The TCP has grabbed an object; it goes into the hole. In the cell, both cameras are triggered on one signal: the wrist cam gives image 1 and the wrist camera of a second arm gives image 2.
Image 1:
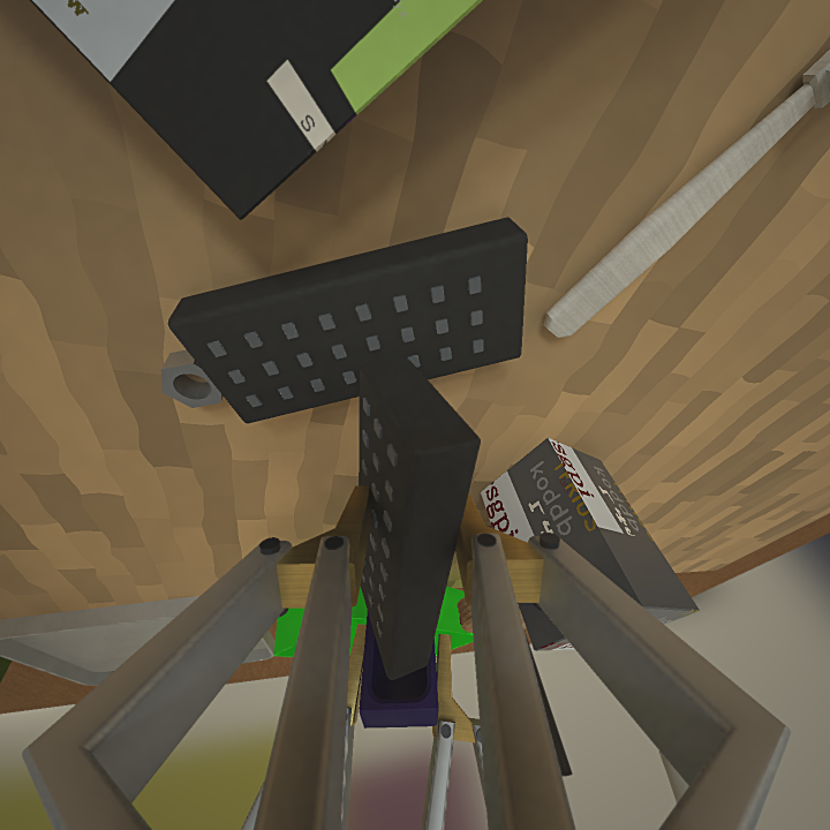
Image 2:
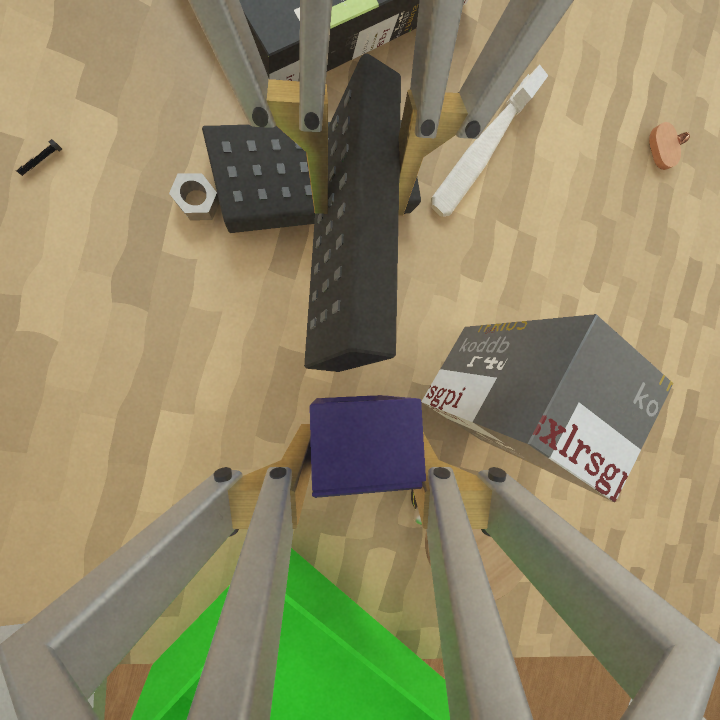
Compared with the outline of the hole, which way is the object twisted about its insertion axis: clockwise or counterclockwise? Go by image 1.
It's twisted counterclockwise.
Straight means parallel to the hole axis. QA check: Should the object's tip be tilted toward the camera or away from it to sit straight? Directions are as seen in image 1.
The tip should be tilted 4° away from the camera.
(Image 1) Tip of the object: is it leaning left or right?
Left.
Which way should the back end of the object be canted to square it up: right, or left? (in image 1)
It should be canted left.
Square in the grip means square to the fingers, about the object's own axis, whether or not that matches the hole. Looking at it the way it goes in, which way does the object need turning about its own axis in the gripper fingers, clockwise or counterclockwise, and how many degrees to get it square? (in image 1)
21° clockwise
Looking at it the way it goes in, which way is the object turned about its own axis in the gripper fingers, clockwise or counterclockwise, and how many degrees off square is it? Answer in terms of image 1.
21° counterclockwise
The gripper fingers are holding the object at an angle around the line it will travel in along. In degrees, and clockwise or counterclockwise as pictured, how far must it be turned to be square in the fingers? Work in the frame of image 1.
21 degrees, clockwise
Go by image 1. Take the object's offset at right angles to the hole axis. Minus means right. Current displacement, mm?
4 mm
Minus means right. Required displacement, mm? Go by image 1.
-4 mm
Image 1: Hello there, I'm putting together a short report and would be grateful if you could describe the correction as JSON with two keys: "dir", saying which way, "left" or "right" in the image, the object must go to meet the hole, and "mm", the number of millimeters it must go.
{"dir": "right", "mm": 4}
